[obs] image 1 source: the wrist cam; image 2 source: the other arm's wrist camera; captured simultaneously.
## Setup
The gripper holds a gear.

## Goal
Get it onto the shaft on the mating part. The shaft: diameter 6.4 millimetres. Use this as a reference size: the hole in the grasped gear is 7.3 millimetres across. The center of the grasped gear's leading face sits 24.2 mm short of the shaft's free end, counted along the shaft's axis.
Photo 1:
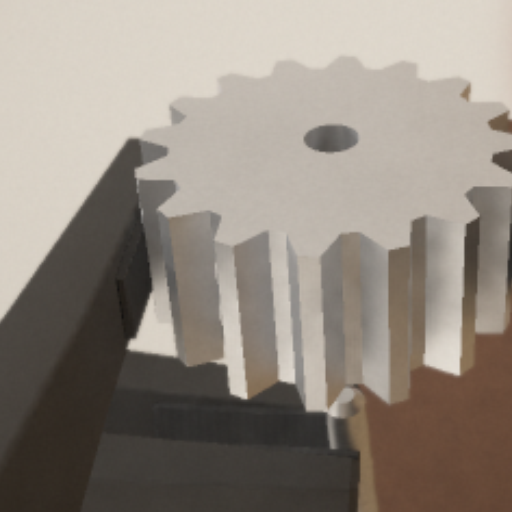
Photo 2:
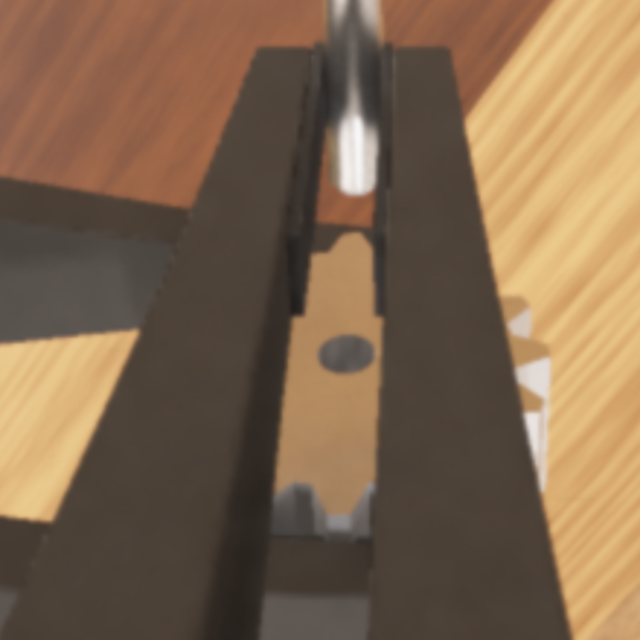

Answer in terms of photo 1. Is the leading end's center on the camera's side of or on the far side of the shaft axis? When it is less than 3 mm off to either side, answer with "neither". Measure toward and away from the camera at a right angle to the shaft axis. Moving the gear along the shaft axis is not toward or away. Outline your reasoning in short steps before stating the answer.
Photo 1: leading end at [336, 275], shaft at [343, 394]
Photo 2: leading end at [346, 354], shaft at [356, 188]
Let g be the gap along the axis, d the offset away from photo 1's camera, and s the offset to the right in photo 1
s ≈ 1.3 mm
In photo 1 it looks 15.8 mm out along the axis: 0.71 g + 0.7 d = 15.8
In photo 2 it looks -1.6 mm across the axis (right is positive): 0.98 d + 0.22 s = -1.6
Solving: g = 24.2 mm, d = -1.9 mm
Final answer: neither

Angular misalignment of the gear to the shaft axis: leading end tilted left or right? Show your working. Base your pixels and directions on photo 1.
Leading end at [336, 275]
20 mm back along its center line: [332, 153]
If it were straight, that would be at [320, 154]
The difference has a component of 11.3 px right
At about 7.63 px/mm, that's 11.3 / 7.63 = 1.5 mm
Its back end leans asin(1.5 / 20) = 4° that way, so its leading end points left
Final answer: Left
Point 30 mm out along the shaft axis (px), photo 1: [322, 235]
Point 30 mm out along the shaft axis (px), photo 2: [360, 400]
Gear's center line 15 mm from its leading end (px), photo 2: [350, 445]
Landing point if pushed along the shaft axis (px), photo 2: [342, 181]
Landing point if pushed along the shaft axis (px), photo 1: [353, 402]

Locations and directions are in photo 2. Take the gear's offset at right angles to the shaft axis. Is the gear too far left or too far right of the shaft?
left

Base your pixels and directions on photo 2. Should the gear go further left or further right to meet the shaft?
right
